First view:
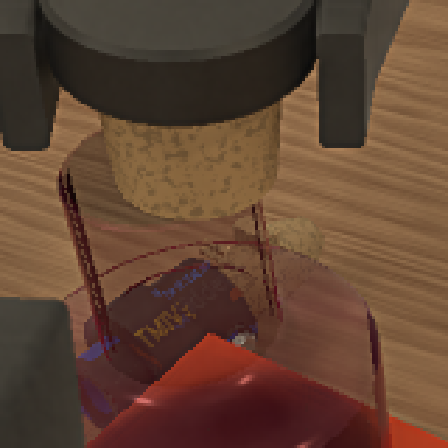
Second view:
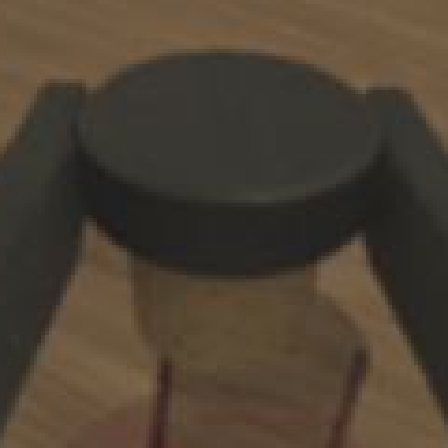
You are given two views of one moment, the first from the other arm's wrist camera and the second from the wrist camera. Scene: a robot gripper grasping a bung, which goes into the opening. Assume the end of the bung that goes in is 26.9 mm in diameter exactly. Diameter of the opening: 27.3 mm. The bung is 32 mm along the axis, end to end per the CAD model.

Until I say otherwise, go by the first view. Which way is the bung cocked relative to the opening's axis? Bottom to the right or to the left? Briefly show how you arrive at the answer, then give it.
Bottom at [196, 169]
20 mm back along its center line: [186, 56]
If it were straight, that would be at [173, 57]
The difference has a component of 12.2 px to the right
At about 7.12 px/mm, that's 12.2 / 7.12 = 1.7 mm
Its upper end leans asin(1.7 / 20) = 5° that way, so its bottom points to the left
=> Left
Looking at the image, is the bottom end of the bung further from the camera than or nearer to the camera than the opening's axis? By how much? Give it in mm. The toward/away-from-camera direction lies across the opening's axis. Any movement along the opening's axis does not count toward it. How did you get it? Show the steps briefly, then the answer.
The first view: bottom at [196, 169], opening at [155, 167]
The second view: bottom at [220, 314], opening at [266, 337]
Let g be the gap along the axis, d the offset away from the first view's camera, and s the offset to the right in the first view
s ≈ 6.0 mm
In the first view it looks -1.5 mm out along the axis: 0.81 g + 0.59 d - 0.01 s = -1.5
In the second view it looks 1.9 mm out along the axis: 0.76 g - 0.61 d - 0.24 s = 1.9
Solving: g = 1.2 mm, d = -4.0 mm
=> 4.0 mm nearer
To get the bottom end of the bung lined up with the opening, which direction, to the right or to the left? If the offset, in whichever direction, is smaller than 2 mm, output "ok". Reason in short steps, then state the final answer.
Bottom at [196, 169], opening at [155, 167]
Gap along the axis ≈ 1.2 mm
Pushed straight in, it lands at [198, 175]
Its miss has a component of 39.8 px to the right
Scale that way ≈ 6.69 px/mm
Offset = 39.8 / 6.69 = 5.9 mm
=> Left
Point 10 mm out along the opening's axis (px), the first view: [143, 113]
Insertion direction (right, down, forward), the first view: [0.04, 0.71, 0.70]
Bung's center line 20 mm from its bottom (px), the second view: [226, 195]
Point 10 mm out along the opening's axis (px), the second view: [278, 281]
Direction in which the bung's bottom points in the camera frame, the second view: [-0.02, 0.87, 0.49]
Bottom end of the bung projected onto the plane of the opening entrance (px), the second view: [219, 320]
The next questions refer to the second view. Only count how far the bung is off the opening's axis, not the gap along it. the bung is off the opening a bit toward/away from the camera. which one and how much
away, 1.8 mm
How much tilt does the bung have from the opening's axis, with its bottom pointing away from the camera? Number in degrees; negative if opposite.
+1
